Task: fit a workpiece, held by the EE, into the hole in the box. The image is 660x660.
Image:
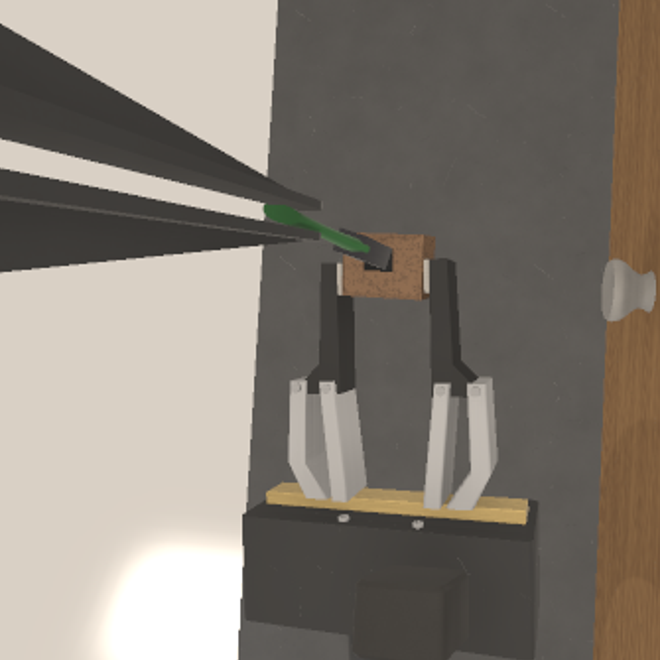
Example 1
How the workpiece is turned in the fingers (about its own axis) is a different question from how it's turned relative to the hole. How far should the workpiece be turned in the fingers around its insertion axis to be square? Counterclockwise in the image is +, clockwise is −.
14°
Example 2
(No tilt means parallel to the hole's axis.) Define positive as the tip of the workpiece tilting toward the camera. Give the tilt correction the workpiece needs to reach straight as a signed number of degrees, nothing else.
-7
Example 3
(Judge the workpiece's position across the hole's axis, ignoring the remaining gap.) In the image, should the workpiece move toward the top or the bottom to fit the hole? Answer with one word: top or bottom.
bottom
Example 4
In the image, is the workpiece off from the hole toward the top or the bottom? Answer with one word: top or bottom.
top
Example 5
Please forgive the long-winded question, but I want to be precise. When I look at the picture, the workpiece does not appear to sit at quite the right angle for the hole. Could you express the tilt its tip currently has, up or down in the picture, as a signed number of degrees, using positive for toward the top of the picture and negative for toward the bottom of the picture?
-11°
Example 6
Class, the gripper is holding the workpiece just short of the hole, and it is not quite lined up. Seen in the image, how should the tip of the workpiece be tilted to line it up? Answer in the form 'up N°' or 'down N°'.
up 11°
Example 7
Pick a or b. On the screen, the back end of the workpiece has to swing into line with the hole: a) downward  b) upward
a
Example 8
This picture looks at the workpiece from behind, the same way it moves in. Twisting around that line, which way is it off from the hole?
Clockwise.
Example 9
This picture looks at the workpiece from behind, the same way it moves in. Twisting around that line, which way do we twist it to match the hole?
Counterclockwise.
